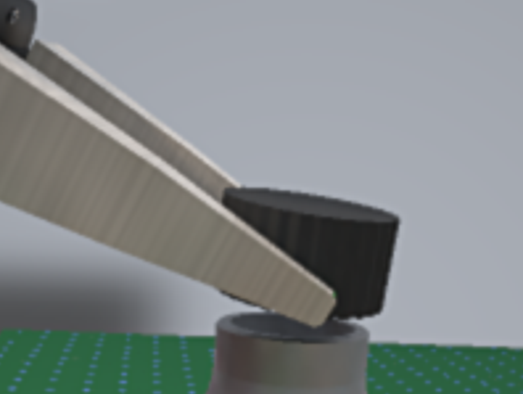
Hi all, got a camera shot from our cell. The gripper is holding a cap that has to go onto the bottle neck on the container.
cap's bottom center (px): [298, 294]
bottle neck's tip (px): [293, 324]
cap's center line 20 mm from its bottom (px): [307, 234]
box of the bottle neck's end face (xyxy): [219, 311, 366, 339]
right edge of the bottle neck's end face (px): [366, 329]
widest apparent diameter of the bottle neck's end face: 148 px
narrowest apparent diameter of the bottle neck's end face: 26 px
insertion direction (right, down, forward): [-0.07, 0.97, 0.24]
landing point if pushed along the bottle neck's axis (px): [295, 328]
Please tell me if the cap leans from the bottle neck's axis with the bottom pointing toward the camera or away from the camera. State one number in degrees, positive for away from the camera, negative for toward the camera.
+5
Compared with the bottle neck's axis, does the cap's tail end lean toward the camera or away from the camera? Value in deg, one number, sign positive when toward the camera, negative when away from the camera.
+5
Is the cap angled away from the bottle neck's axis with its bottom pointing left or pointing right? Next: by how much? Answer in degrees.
left, 5°
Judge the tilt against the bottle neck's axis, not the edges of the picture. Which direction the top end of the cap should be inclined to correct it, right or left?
It should be inclined to the left.
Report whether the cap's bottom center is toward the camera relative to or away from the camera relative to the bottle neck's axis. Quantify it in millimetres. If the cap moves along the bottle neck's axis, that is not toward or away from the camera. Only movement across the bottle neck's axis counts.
Can't tell exactly from this view: probably between 17.0 mm toward and 4.0 mm away. I'd look again from closer, or from another side.
